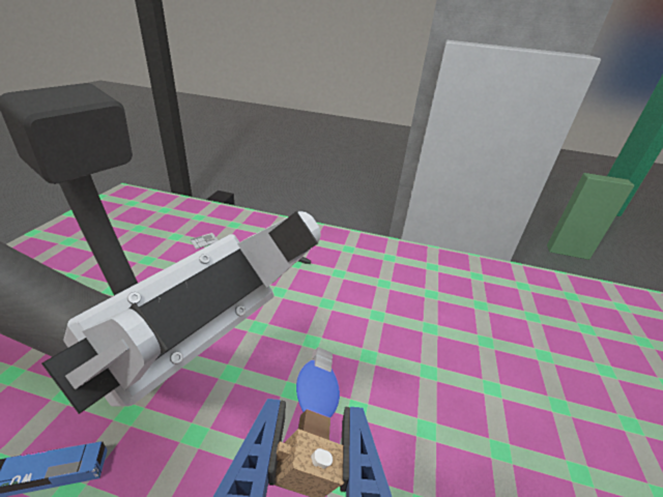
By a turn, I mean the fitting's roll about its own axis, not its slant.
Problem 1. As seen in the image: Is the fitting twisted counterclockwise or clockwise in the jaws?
clockwise

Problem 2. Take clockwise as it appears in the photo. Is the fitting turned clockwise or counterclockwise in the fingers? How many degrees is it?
24.5° clockwise

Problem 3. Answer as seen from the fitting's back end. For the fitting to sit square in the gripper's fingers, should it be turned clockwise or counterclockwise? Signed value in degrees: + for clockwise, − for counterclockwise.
-24.5

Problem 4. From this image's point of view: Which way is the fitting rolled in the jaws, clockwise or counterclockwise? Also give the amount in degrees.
24.5° clockwise
